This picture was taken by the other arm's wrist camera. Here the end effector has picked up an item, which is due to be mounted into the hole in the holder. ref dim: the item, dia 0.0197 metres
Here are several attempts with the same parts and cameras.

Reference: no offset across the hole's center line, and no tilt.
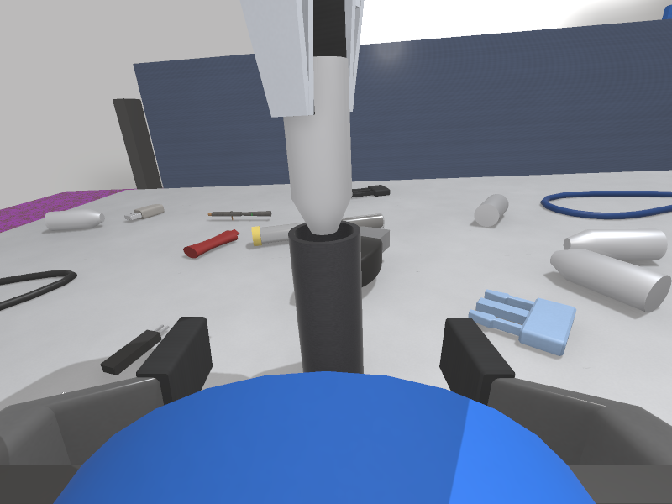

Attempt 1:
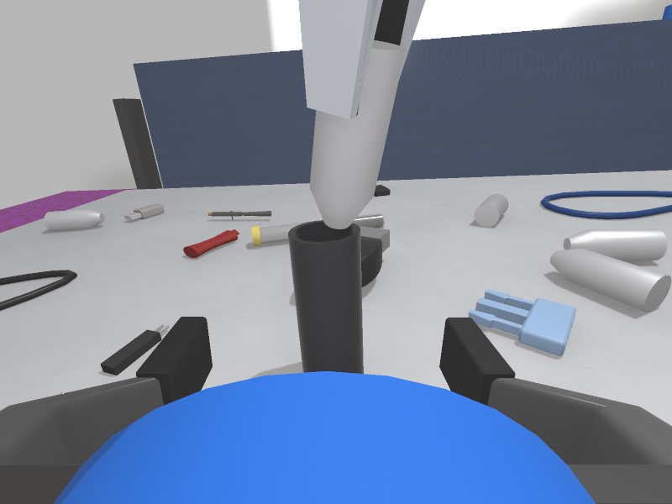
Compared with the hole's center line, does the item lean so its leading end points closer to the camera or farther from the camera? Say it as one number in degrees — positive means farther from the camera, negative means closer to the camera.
15
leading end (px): [337, 221]
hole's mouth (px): [324, 230]

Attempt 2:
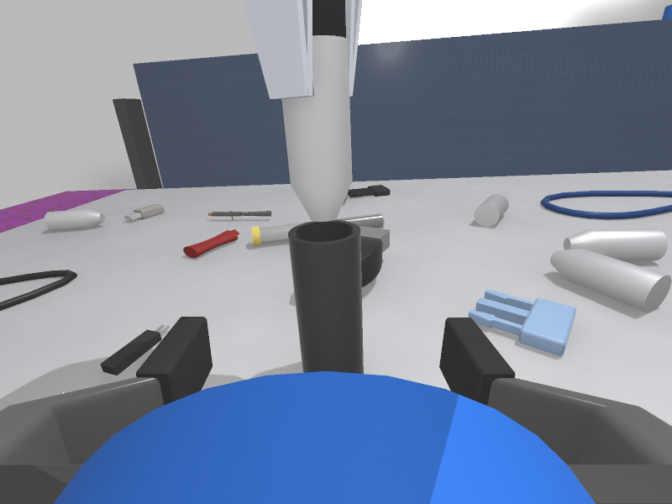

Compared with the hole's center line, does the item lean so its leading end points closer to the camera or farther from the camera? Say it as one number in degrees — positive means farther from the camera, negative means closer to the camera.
0
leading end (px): [323, 217]
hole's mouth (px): [324, 230]

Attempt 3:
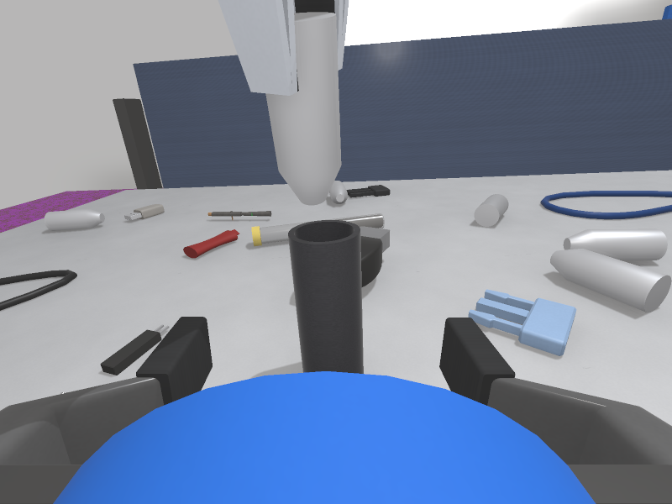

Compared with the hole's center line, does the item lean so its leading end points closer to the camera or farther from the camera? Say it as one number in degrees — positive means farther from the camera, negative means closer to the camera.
17
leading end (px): [313, 198]
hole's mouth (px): [324, 230]

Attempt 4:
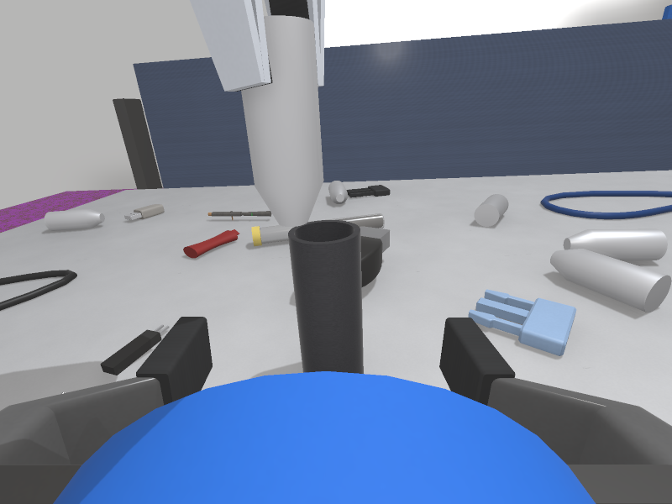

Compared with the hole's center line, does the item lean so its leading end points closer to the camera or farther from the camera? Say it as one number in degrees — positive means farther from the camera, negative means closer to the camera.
0
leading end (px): [293, 222]
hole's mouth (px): [324, 230]

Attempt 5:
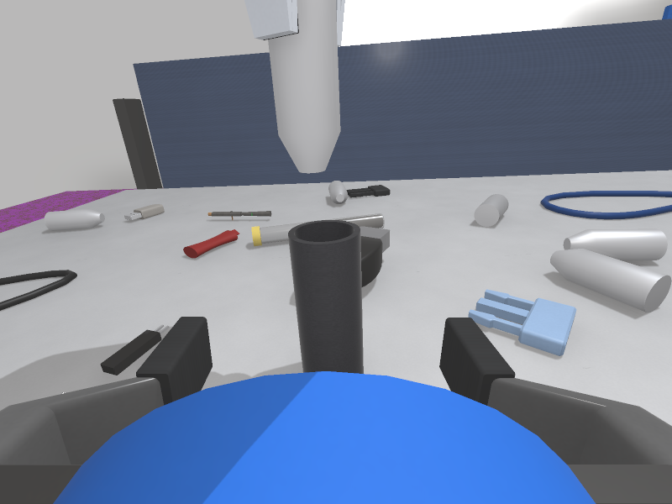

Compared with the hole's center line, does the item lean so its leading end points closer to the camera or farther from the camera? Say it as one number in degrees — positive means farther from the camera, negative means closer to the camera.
2
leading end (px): [312, 170]
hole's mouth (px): [324, 230]

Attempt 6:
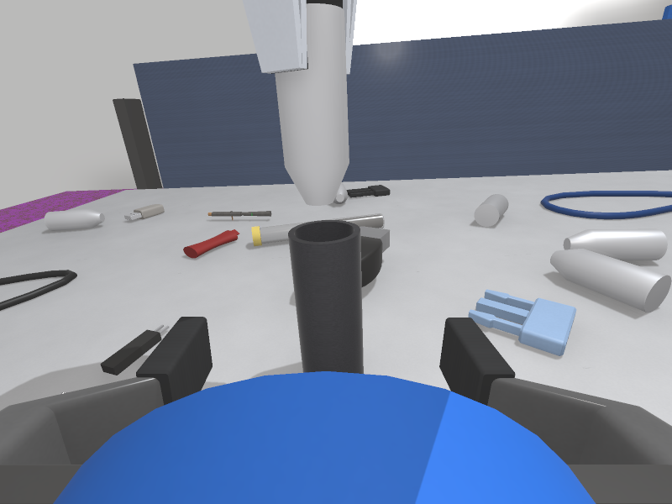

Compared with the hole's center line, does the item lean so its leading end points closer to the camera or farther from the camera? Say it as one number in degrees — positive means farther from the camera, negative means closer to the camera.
0
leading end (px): [319, 202]
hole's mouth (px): [324, 230]

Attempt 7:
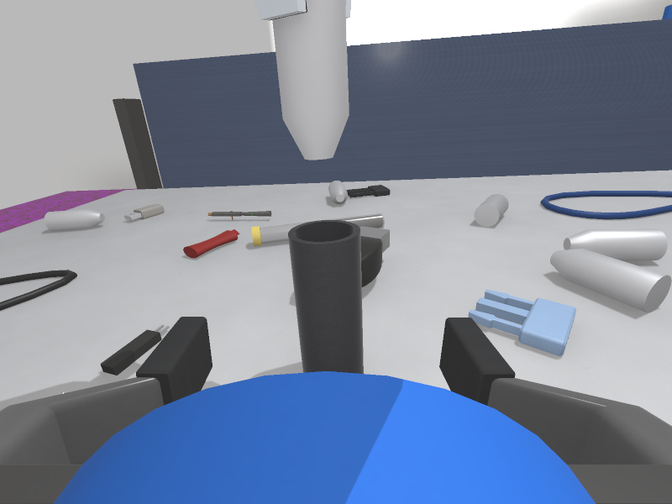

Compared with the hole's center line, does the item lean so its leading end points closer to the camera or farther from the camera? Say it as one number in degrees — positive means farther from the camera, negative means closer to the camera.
0
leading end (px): [318, 157]
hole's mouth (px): [324, 230]
